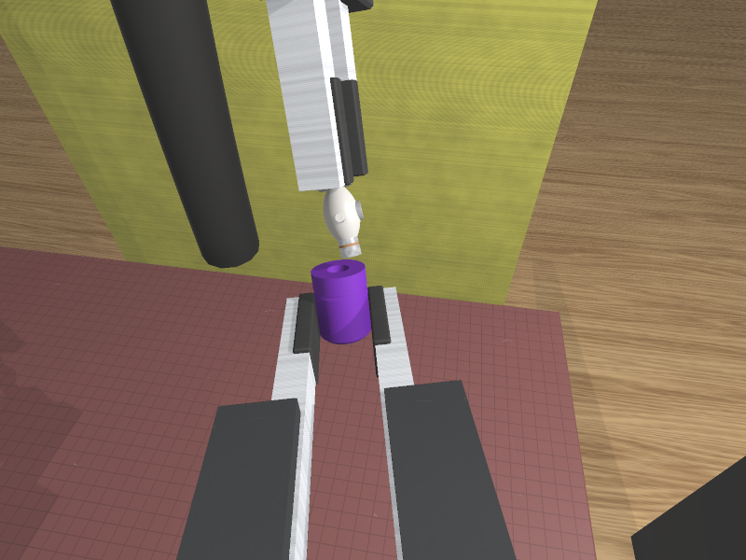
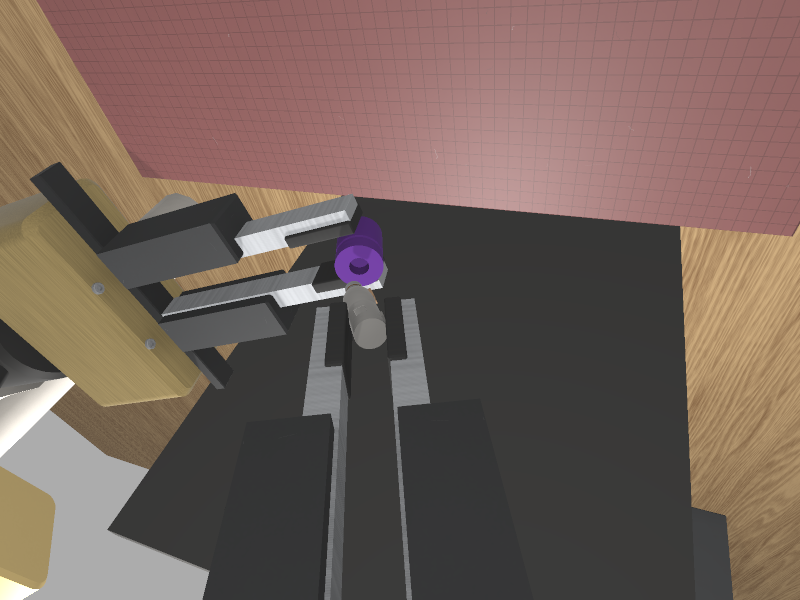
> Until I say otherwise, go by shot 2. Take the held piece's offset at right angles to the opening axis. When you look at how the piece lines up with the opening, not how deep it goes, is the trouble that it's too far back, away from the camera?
Yes

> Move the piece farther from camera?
No

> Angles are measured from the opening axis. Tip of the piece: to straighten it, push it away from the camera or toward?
Toward

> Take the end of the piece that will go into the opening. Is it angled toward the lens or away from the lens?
Away from the lens

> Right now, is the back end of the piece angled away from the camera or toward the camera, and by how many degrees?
Toward the camera, 13 degrees

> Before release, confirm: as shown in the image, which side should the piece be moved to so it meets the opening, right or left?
Right

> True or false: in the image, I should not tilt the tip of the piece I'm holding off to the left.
True

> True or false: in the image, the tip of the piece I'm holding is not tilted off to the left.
False

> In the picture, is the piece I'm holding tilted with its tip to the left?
Yes
